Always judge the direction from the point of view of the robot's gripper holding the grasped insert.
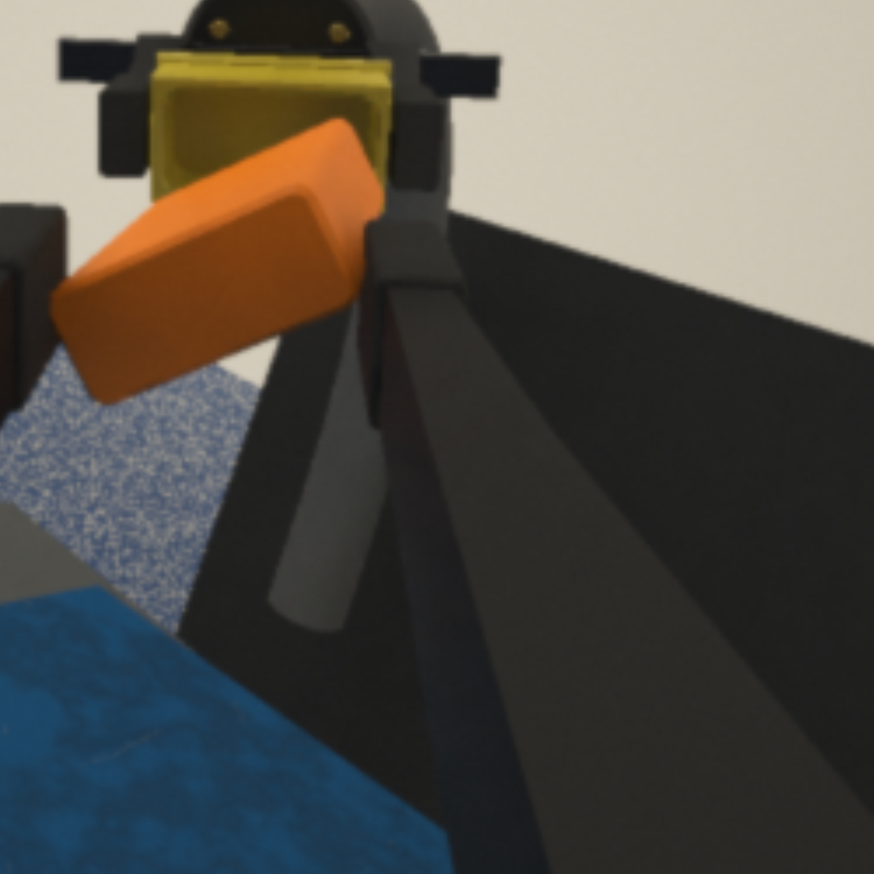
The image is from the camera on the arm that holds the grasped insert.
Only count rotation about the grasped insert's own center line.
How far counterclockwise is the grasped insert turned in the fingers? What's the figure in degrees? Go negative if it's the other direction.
28
